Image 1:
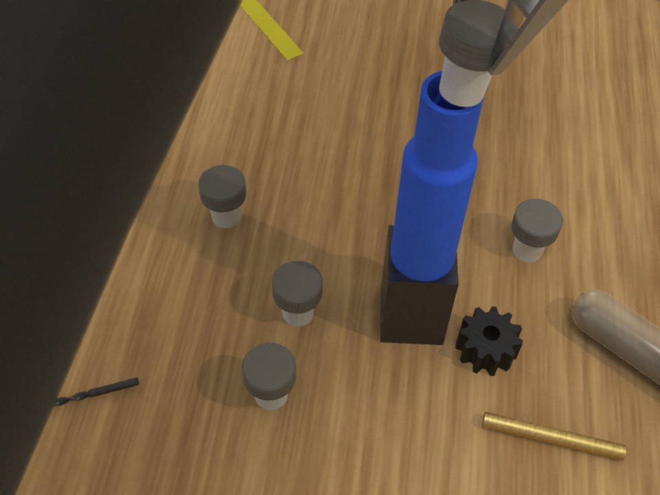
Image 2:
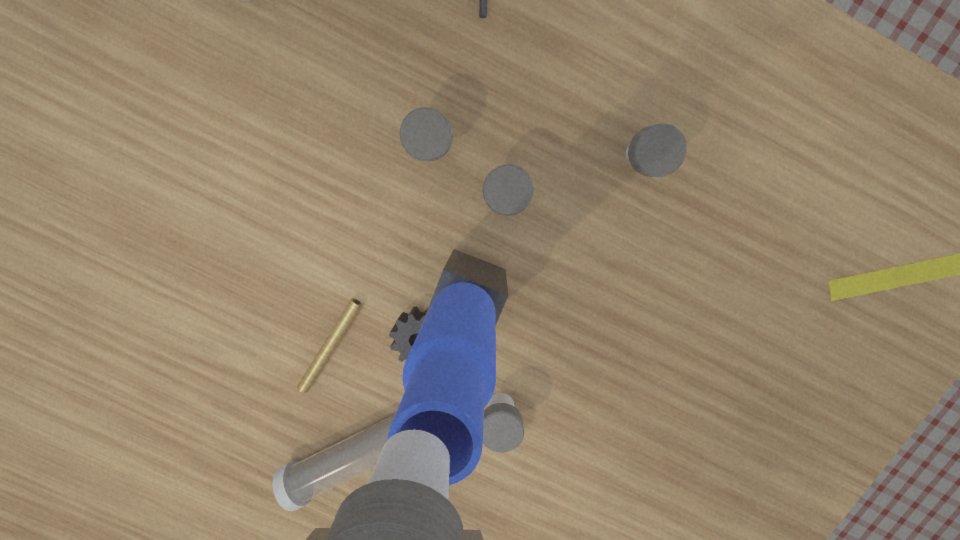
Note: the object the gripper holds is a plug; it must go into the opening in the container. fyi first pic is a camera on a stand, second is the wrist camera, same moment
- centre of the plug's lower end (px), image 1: (461, 91)
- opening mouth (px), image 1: (452, 91)
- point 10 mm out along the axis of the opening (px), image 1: (455, 75)
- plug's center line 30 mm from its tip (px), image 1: (477, 38)
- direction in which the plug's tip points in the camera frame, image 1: [-0.11, 0.60, 0.79]
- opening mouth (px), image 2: (434, 445)
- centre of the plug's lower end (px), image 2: (415, 458)
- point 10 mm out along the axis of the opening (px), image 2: (430, 466)
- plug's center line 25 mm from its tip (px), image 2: (399, 530)
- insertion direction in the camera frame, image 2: [0.03, -0.21, 0.98]
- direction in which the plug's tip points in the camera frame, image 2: [0.02, -0.31, 0.95]
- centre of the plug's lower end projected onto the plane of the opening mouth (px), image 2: (417, 449)
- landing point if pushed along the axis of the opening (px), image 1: (459, 98)
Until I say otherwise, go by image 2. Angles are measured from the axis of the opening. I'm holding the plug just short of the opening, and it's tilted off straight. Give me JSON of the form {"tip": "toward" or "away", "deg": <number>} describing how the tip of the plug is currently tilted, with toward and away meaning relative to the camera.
{"tip": "toward", "deg": 5.4}
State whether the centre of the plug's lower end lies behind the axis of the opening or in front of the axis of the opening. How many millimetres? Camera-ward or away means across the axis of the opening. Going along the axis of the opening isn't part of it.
behind, 2.6 mm
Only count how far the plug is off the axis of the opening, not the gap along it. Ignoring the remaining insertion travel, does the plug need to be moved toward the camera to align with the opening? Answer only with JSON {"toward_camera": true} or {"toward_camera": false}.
{"toward_camera": true}
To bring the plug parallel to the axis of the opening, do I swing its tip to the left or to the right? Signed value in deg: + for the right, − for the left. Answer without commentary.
1.7
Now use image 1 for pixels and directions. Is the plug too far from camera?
No
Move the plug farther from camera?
Yes
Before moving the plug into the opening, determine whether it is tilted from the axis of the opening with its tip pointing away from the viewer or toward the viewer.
toward
